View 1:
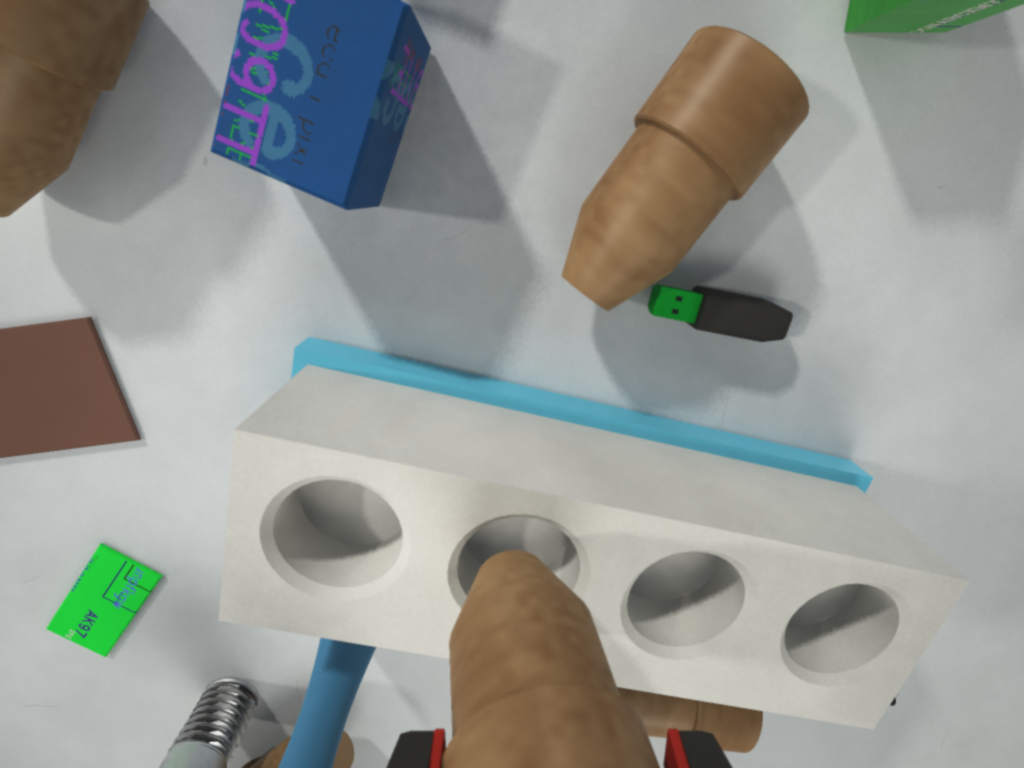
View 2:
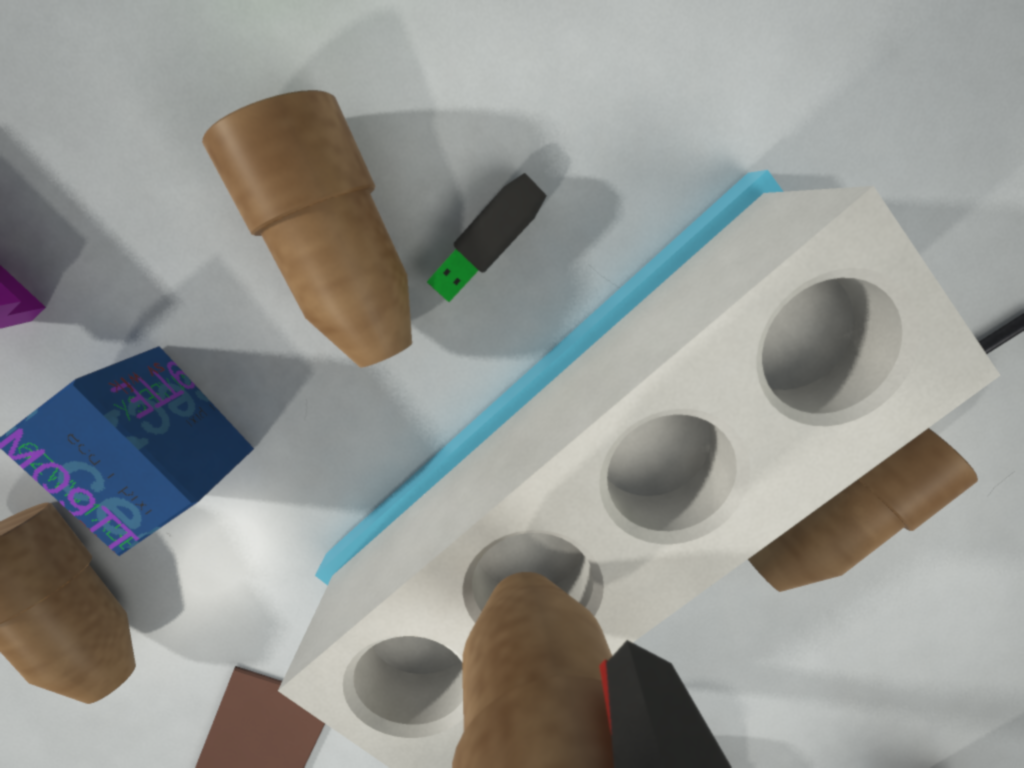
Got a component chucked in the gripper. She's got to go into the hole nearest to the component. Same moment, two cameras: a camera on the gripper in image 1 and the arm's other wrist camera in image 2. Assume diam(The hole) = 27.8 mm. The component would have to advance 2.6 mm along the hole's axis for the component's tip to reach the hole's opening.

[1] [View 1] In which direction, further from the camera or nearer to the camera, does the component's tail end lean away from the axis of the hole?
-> further
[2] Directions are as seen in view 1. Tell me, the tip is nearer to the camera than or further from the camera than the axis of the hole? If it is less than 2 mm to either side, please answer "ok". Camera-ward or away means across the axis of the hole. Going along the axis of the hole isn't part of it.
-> ok
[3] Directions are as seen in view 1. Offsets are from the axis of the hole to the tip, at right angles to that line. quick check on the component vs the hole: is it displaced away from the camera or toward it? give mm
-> toward the camera, 1.5 mm
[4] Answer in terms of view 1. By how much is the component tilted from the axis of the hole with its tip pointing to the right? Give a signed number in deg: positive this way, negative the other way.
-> -6.6
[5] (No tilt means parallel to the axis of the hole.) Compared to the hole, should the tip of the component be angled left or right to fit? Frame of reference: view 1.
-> Right.
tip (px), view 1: (511, 578)
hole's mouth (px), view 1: (519, 575)
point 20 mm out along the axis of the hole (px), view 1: (522, 647)
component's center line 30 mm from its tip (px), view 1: (535, 705)
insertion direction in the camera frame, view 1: [-0.03, -0.34, 0.94]
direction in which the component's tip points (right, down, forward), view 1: [-0.15, -0.37, 0.92]
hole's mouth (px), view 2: (533, 591)
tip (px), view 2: (523, 602)
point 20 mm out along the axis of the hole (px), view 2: (538, 662)
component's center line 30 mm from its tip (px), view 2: (546, 715)
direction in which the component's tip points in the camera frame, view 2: [-0.12, -0.23, 0.97]
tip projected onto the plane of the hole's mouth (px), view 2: (523, 594)
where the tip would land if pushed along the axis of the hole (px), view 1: (510, 570)
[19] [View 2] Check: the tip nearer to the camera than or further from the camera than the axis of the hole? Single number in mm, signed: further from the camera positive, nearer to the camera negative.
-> 0.6
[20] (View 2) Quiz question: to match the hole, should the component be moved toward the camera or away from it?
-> Toward it
